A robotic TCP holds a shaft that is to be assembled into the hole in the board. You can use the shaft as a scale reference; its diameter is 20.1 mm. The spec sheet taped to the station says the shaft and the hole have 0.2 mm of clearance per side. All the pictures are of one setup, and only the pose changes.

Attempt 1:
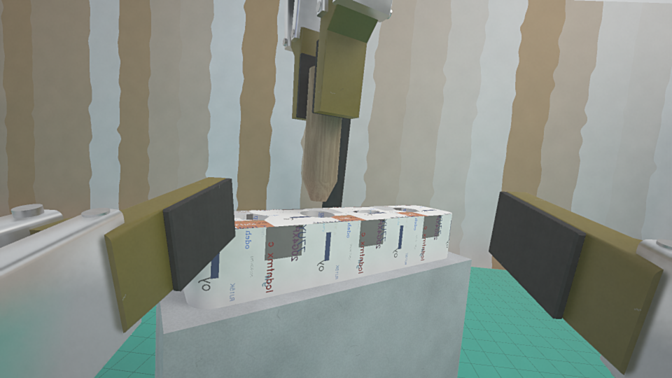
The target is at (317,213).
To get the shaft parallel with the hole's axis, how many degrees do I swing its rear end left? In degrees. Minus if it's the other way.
0.0
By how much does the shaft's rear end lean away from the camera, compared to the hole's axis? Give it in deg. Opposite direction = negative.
0.0
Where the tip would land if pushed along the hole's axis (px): (317,213)

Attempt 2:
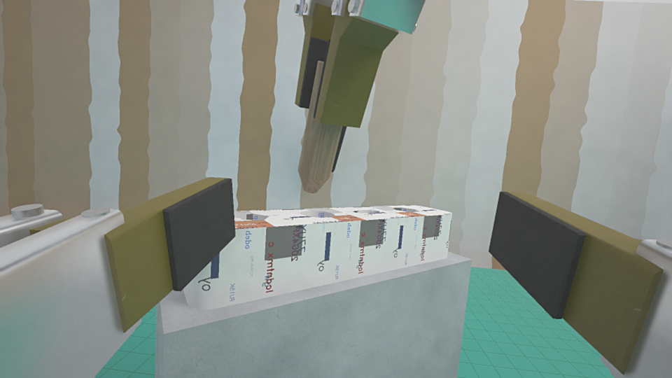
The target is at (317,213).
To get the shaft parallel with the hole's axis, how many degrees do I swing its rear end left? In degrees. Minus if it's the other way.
7.6
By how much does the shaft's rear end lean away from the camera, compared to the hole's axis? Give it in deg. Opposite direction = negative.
-20.4
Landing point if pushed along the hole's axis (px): (309,209)

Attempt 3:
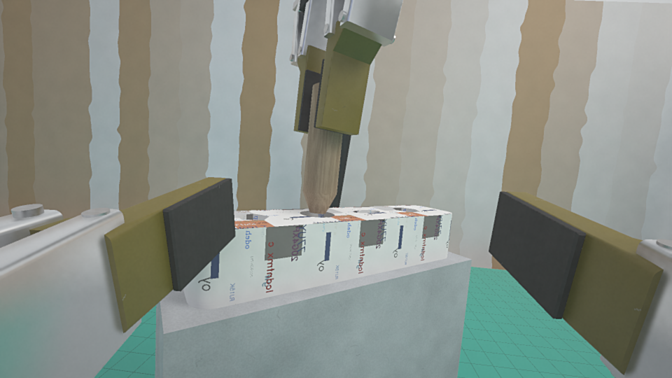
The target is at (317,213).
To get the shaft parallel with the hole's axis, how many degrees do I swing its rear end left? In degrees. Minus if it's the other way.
1.6
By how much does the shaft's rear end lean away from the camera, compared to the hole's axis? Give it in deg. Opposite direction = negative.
5.0
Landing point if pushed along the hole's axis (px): (317,213)

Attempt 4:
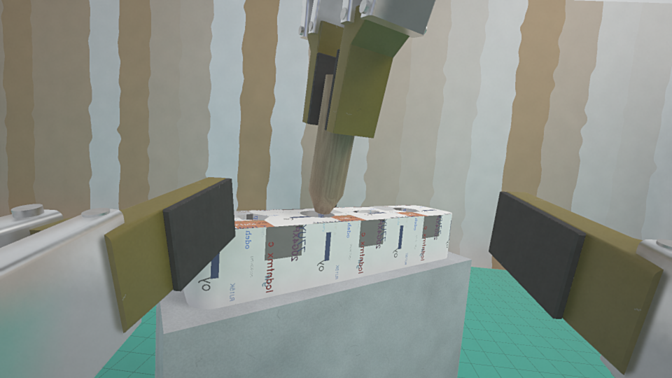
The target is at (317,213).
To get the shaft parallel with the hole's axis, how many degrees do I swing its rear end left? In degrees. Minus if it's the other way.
5.2
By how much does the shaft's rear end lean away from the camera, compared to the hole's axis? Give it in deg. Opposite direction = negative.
-11.3
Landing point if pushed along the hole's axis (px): (322,214)

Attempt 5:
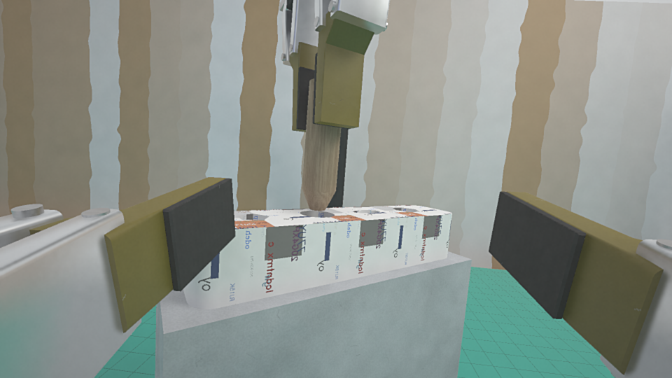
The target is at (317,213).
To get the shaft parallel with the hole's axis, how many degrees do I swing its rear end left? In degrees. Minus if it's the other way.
0.4
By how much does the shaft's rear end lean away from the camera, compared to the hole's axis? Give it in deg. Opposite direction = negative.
0.0
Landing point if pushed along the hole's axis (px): (317,213)

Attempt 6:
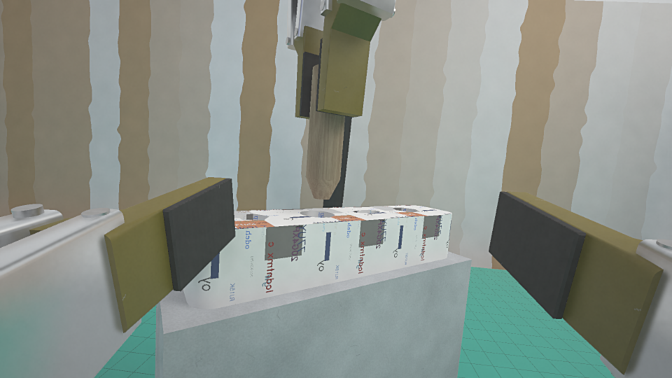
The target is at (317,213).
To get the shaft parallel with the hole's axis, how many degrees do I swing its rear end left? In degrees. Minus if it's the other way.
0.0
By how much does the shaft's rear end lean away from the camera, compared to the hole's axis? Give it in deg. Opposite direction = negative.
0.0
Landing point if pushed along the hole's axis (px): (320,213)

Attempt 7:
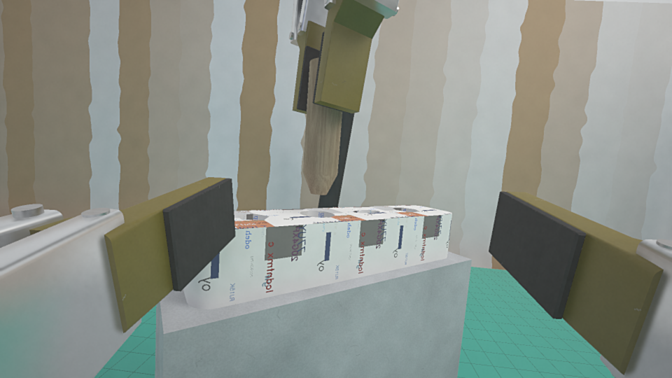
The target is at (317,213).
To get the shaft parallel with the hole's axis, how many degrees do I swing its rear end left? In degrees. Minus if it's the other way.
0.0
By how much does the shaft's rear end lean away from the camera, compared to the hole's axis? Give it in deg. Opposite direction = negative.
0.0
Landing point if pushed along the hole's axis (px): (317,213)

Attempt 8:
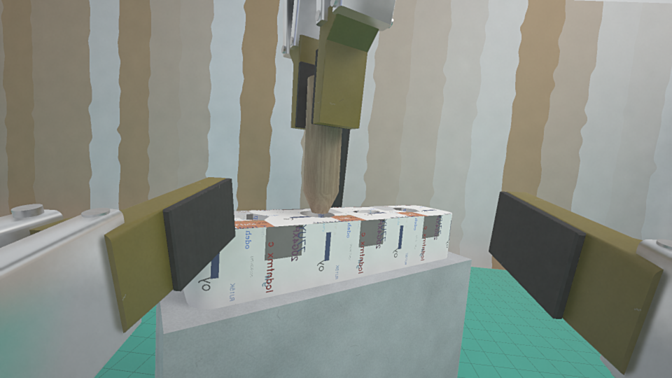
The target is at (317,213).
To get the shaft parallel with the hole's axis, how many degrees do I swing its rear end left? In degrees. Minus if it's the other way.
-1.3
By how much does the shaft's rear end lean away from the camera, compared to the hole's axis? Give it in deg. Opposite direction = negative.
0.7
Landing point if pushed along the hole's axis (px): (319,215)
